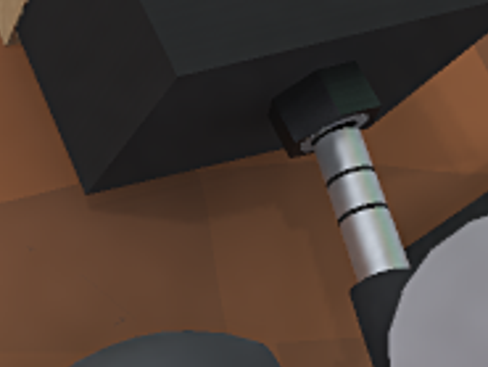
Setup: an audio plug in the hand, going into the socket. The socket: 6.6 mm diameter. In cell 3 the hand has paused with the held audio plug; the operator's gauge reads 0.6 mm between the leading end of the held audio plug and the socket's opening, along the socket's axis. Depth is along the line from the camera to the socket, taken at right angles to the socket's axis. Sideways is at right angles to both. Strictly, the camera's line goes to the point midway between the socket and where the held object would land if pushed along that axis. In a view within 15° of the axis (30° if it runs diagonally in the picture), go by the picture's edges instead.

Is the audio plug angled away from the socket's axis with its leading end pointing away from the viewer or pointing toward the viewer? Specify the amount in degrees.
Away, 13°
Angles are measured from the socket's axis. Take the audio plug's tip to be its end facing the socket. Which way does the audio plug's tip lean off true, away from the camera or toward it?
Away
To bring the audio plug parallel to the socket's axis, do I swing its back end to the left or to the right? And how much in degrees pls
Right, 6°
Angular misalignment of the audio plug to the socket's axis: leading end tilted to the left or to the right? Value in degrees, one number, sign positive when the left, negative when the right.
-6
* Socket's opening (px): [333, 133]
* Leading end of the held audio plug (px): [335, 136]
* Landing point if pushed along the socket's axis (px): [333, 133]
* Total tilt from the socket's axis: 14°
